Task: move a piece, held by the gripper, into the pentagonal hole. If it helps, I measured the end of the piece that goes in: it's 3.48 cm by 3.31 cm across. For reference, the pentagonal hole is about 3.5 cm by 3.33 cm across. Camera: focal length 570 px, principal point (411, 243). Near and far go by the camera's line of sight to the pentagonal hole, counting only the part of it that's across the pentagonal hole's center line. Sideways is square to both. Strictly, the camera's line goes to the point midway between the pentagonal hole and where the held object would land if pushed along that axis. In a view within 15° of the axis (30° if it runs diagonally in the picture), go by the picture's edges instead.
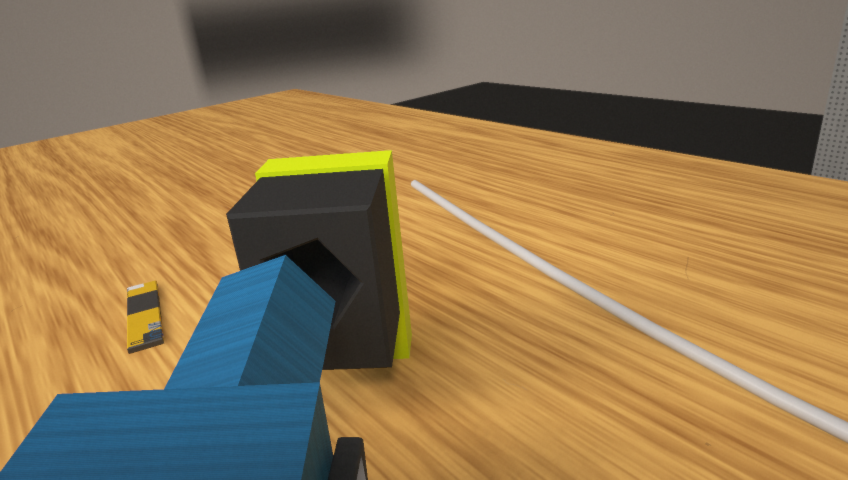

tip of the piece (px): (276, 303)
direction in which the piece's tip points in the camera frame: [0.00, -0.50, 0.87]
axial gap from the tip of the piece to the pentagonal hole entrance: 25 mm
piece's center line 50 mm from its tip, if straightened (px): (217, 416)
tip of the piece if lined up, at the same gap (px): (291, 325)
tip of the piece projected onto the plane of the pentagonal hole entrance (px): (296, 266)
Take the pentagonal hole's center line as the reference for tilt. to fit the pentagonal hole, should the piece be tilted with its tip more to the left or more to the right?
right
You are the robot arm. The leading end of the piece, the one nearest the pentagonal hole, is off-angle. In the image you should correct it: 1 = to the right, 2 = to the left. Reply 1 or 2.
1
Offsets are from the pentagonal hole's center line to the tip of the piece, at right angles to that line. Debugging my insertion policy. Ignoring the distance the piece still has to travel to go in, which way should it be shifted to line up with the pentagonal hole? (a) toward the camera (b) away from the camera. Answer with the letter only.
b
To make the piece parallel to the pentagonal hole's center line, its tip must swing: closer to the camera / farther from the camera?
farther
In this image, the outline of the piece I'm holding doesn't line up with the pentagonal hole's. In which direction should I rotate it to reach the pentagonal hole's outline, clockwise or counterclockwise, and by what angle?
Counterclockwise, 2°.
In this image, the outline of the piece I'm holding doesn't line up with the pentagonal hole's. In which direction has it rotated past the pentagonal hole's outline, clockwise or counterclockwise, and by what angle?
Clockwise, 2°.
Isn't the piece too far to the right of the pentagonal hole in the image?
No
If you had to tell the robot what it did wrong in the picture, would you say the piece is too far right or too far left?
I'd say it's too far left.
